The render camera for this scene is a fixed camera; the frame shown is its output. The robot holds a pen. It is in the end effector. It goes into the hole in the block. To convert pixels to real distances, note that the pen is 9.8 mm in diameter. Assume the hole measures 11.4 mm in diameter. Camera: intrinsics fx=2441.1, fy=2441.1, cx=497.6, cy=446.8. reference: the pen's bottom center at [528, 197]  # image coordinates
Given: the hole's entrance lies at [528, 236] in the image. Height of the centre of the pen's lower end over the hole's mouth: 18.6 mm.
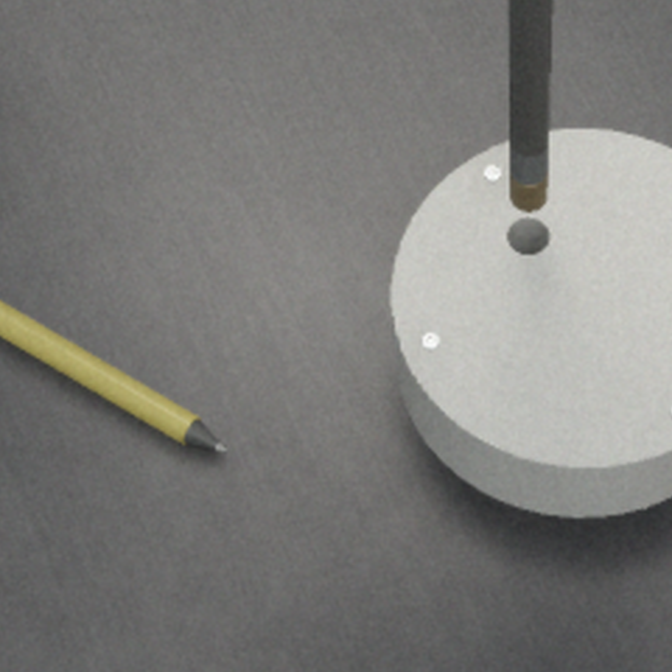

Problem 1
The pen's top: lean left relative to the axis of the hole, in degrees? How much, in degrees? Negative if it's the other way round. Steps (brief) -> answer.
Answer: Bottom at [528, 197]
50 mm back along its center line: [529, 89]
If it were straight, that would be at [532, 88]
The difference has a component of 2.3 px left
At about 4.23 px/mm, that's 2.3 / 4.23 = 0.5 mm
Its top leans asin(0.5 / 50) = 1° that way, so its bottom points right
Final answer: 1
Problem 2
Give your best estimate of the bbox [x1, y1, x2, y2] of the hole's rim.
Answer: [506, 217, 550, 255]
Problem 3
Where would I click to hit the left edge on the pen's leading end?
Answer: [513, 197]
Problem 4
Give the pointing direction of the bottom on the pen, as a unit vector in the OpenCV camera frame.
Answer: [0.01, 0.42, 0.91]
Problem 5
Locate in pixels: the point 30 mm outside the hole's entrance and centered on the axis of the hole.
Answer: [530, 176]
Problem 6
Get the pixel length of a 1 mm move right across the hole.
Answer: 3.8
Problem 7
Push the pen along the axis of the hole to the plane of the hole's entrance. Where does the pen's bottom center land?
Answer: [527, 234]
